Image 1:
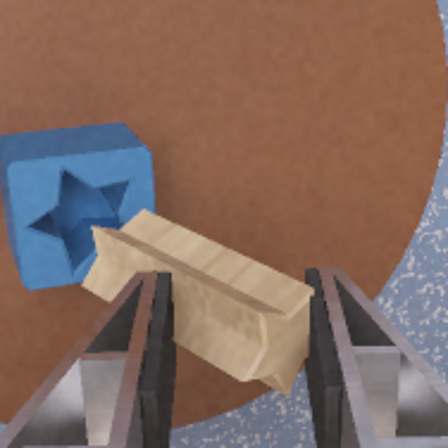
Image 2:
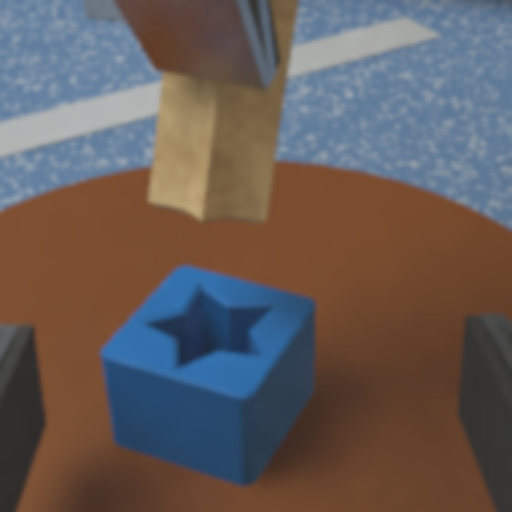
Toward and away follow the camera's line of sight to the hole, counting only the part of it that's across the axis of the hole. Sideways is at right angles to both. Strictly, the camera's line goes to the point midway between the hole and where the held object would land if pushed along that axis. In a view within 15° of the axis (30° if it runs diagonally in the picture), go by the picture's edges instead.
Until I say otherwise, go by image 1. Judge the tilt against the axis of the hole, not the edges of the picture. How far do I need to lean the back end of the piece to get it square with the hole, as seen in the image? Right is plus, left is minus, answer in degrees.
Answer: -19°
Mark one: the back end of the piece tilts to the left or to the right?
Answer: right
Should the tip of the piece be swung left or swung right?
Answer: It should be swung right.
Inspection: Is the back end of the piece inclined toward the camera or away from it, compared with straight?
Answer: The back end is inclined 9° away from the camera.
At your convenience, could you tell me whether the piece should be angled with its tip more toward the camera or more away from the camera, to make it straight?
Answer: Away
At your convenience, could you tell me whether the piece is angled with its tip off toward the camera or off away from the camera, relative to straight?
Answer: Toward
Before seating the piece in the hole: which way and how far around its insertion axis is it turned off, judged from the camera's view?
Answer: counterclockwise 19°
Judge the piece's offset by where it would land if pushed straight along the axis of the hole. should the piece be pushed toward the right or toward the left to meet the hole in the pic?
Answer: toward the left
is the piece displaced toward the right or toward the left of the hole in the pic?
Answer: toward the right
